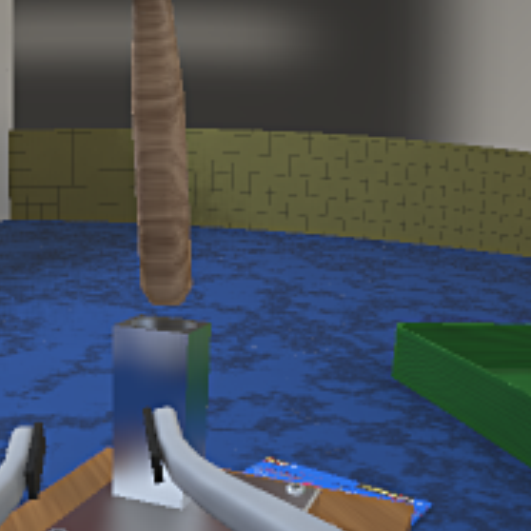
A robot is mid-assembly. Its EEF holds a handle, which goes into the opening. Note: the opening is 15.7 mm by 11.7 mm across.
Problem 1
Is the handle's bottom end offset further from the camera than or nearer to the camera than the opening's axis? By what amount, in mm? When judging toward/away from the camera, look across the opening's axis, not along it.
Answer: Can't tell exactly from this view: probably between 1 mm nearer and 13 mm further. A closer look or another angle would help.
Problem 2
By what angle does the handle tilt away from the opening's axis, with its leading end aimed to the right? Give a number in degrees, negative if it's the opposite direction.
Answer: 3
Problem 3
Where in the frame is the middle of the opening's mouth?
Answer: [162, 323]
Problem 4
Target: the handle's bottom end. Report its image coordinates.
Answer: [167, 303]
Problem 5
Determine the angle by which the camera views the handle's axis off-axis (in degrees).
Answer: 82
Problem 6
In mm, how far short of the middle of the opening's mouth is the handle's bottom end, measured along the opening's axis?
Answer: 4 mm
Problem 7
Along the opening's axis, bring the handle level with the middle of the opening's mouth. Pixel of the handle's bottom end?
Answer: [166, 321]
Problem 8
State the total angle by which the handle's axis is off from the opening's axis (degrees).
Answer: 5
